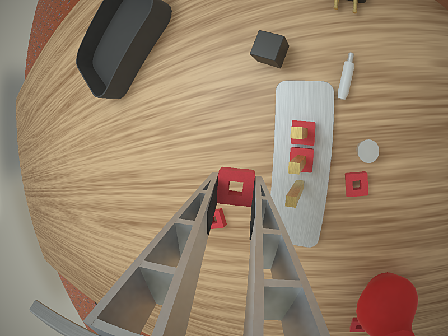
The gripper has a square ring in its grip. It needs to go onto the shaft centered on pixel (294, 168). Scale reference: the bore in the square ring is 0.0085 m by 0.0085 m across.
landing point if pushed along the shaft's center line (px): [250, 176]
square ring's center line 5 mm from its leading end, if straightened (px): [233, 186]
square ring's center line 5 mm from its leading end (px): [235, 186]

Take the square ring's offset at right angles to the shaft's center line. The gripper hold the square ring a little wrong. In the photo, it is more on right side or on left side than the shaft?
Left side

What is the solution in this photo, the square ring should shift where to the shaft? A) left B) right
B

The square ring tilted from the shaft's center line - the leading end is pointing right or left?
left
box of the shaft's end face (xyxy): [287, 161, 300, 174]
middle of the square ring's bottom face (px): [236, 184]

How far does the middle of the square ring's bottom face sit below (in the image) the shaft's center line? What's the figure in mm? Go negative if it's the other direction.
8.6

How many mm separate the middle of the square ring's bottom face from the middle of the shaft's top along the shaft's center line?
Unclear from nearly end-on: probably 19 to 35 mm. A look from the side would help.
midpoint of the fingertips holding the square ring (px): [236, 185]

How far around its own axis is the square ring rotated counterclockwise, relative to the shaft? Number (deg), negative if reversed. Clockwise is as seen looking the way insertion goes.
-3

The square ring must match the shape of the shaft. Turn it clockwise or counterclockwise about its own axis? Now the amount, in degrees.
counterclockwise, 3°
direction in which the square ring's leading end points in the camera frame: [0.09, -0.21, 0.97]
